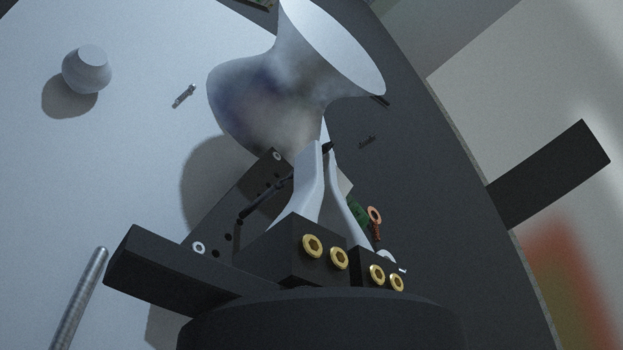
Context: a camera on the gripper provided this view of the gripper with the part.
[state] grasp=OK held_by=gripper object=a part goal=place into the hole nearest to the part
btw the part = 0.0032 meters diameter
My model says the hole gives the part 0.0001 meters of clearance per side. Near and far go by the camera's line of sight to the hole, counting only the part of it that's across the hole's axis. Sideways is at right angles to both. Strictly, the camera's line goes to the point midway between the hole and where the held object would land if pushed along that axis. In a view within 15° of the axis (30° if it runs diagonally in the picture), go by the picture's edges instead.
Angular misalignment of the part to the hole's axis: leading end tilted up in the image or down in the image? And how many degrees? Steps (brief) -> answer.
Leading end at (241, 216)
50 mm back along its center line: (321, 151)
If it were straight, that would be at (320, 148)
The difference has a component of 3.1 px down in the image
At about 2.9 px/mm, that's 3.1 / 2.9 = 1.1 mm
Its back end leans asin(1.1 / 50) = 1° that way, so its leading end points up in the image
Final answer: 1° up
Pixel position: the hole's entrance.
(239, 222)
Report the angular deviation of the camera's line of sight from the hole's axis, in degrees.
45
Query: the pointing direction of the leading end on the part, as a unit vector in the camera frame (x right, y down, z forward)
[-0.67, 0.52, 0.53]
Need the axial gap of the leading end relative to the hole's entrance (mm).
2.6
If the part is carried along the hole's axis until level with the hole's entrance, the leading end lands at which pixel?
(237, 219)
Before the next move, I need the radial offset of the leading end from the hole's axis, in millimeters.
1.6
